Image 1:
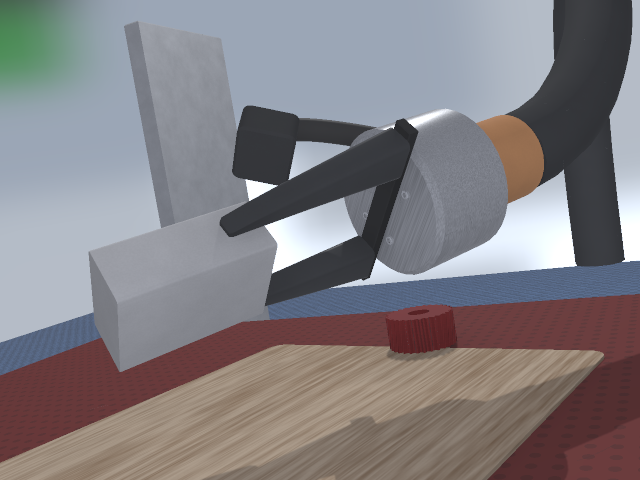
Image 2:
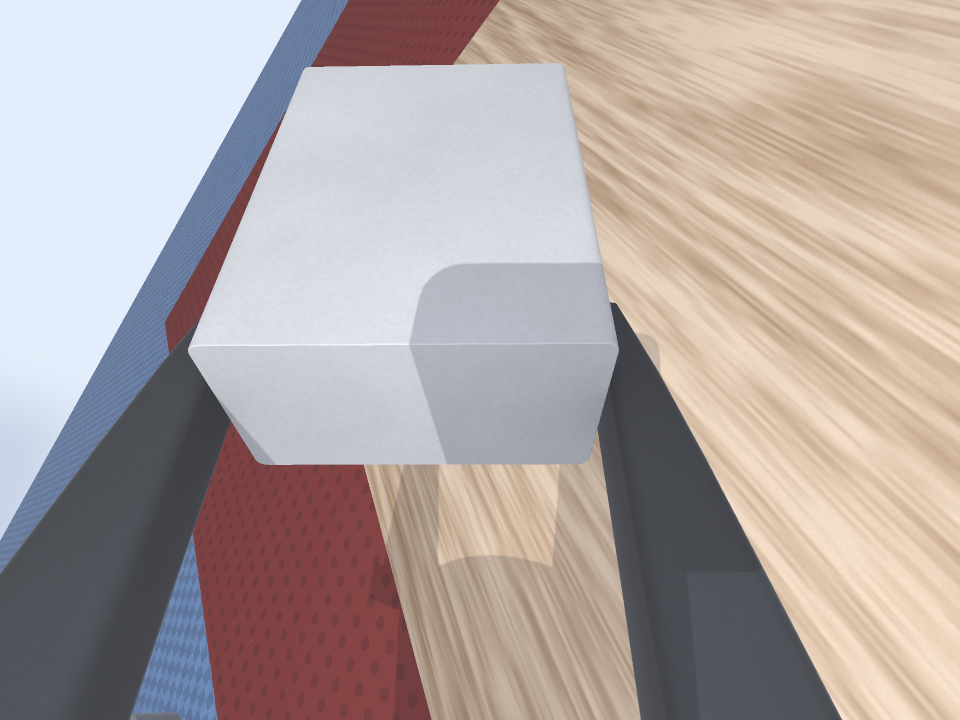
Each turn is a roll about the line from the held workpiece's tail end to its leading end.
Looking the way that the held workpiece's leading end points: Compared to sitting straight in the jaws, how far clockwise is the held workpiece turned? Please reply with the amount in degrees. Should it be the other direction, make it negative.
-2.1
